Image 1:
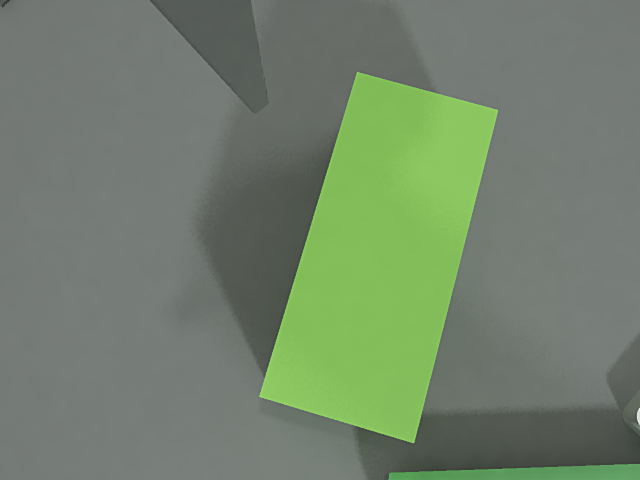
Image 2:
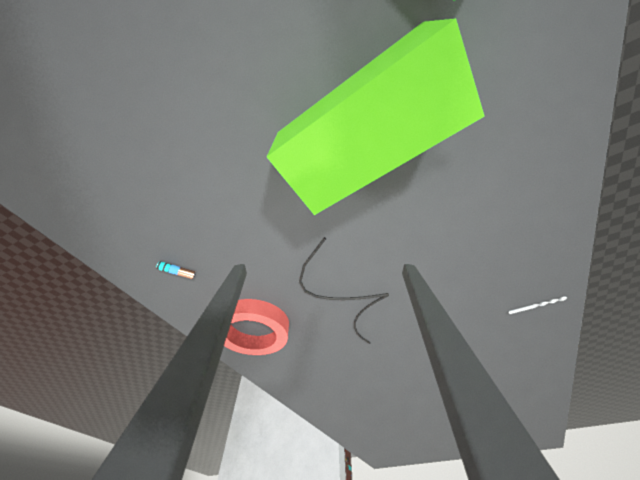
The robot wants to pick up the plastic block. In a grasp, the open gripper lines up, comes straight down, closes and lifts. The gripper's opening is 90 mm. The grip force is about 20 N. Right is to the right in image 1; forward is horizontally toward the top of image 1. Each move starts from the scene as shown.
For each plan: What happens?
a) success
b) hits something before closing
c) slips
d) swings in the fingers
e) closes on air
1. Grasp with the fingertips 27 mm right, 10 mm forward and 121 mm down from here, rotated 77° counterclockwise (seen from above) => b
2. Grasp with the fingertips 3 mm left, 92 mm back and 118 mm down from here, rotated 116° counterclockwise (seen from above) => a
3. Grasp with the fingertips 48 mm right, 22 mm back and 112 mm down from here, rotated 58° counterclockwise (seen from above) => c
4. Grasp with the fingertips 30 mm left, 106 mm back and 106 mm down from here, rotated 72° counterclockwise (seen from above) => c
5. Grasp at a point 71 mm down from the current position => e
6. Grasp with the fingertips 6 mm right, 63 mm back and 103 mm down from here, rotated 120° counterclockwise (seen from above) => a
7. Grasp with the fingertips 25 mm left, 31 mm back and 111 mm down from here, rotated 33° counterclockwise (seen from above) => e
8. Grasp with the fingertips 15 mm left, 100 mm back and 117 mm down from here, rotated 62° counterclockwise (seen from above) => b
